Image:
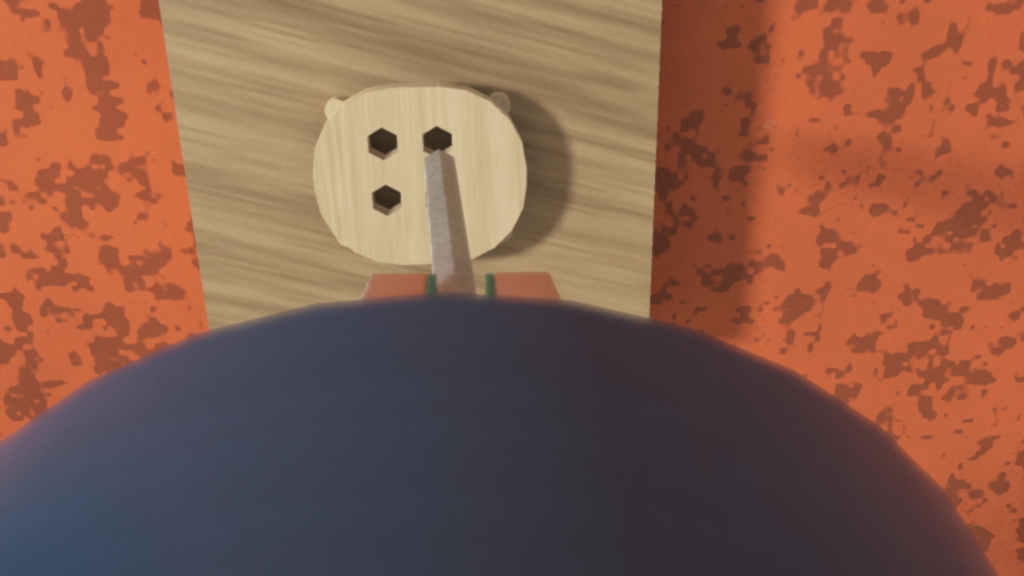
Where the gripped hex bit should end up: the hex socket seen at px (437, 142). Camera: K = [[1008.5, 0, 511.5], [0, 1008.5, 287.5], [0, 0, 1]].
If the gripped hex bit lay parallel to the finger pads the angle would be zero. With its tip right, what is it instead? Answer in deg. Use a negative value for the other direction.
-4
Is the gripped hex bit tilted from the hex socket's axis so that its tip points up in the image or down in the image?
up
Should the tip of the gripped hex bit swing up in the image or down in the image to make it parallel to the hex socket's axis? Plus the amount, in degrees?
down, 3°
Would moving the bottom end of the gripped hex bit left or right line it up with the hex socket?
left
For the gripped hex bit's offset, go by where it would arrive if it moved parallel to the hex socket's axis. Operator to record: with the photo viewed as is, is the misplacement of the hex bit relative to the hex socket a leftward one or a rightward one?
Rightward
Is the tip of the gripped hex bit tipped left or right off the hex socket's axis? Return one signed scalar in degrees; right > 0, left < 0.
-4
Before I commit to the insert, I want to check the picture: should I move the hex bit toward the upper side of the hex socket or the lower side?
Move it toward the lower side in the picture.
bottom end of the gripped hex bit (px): [439, 164]
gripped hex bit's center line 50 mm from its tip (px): [454, 289]
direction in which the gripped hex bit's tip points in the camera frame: [-0.10, -0.45, 0.89]
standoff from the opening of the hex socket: 29.2 mm
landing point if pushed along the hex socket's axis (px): [443, 124]
